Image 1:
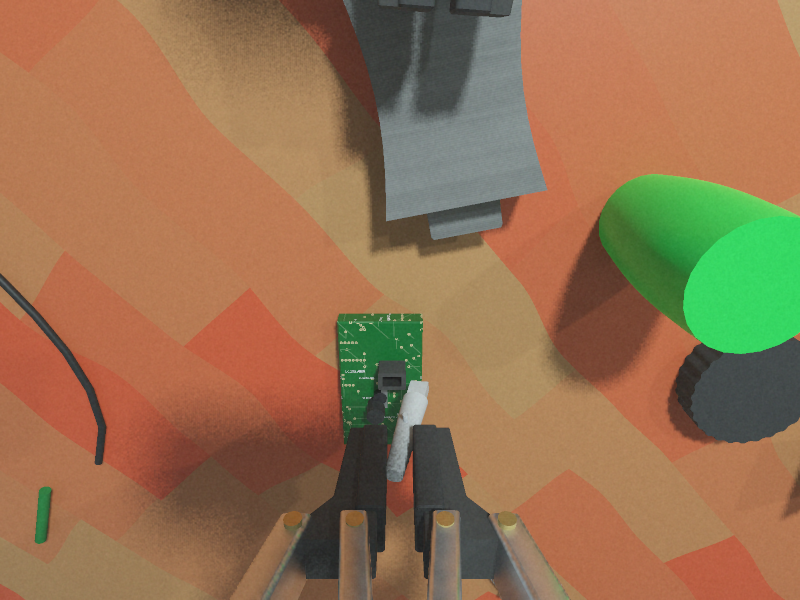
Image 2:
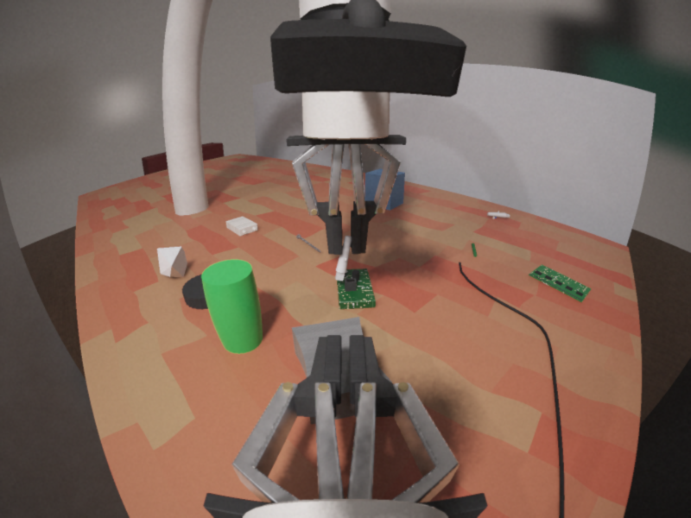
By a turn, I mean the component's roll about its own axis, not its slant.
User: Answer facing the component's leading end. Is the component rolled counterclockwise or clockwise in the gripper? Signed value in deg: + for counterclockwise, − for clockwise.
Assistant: -7
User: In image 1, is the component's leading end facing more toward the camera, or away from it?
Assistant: Away
